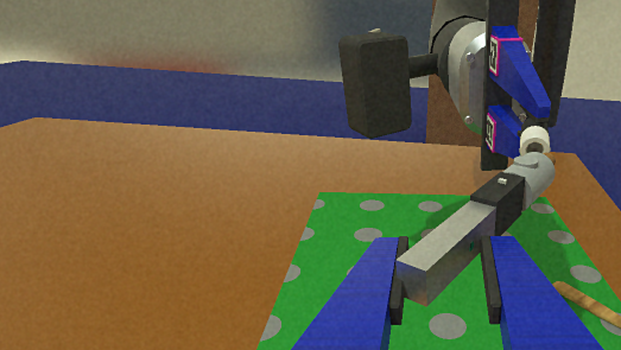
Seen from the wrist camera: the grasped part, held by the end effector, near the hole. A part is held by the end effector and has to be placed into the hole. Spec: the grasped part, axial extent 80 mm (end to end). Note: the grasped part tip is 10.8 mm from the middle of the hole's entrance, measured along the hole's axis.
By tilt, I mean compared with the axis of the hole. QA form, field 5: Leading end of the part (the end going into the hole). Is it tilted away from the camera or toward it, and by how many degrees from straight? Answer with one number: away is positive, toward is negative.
5°

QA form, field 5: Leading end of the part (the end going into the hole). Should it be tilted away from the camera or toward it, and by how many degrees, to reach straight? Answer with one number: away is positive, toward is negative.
-5°
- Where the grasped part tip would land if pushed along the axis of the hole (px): [546, 148]
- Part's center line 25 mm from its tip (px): [518, 186]
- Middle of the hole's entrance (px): [534, 150]
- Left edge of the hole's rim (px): [526, 151]

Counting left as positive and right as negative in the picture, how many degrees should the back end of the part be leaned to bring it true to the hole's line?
-21°
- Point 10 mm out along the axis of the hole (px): [534, 161]

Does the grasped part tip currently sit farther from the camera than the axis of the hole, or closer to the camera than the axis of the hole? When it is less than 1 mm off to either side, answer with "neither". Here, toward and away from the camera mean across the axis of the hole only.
neither
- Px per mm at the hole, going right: 2.8
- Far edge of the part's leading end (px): [547, 168]
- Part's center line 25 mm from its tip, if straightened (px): [550, 193]
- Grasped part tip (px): [547, 160]
